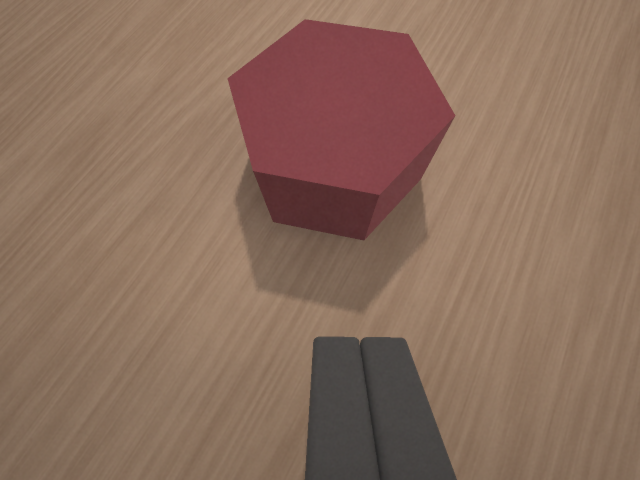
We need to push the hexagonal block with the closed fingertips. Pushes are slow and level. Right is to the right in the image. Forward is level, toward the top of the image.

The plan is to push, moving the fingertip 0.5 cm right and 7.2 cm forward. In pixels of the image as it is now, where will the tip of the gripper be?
(364, 164)

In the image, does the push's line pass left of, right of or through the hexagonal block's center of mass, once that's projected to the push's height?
Right of it

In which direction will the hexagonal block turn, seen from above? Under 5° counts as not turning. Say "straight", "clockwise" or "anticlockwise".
anticlockwise
